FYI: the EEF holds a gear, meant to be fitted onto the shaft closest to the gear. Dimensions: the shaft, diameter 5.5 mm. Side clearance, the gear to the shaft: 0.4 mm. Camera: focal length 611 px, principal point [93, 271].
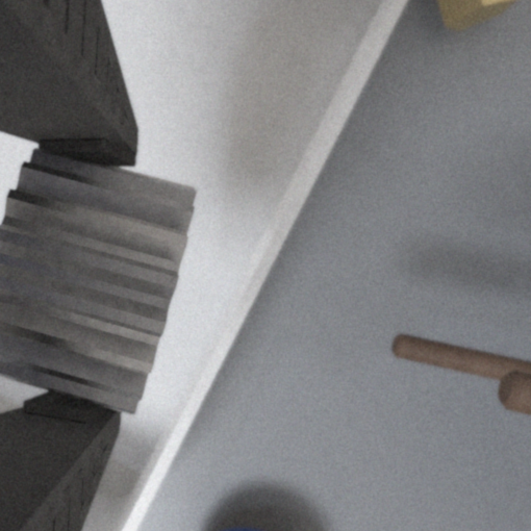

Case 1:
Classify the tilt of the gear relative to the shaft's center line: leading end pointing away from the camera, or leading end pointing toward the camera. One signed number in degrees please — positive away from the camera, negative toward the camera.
9

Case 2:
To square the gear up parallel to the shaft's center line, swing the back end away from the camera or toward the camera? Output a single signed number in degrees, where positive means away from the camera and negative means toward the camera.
9

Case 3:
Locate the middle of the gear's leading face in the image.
[162, 300]

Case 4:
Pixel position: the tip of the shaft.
[505, 388]

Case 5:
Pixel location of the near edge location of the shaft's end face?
[511, 390]

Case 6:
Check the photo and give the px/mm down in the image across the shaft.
7.4

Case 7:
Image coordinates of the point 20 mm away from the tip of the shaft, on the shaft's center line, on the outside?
[350, 353]

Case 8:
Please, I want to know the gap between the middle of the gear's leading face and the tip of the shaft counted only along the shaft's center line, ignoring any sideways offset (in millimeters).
47.5 mm

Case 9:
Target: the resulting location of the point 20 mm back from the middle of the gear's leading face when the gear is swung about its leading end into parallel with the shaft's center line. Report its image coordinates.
[38, 273]

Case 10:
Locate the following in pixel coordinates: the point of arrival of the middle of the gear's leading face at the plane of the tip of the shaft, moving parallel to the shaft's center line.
[507, 377]
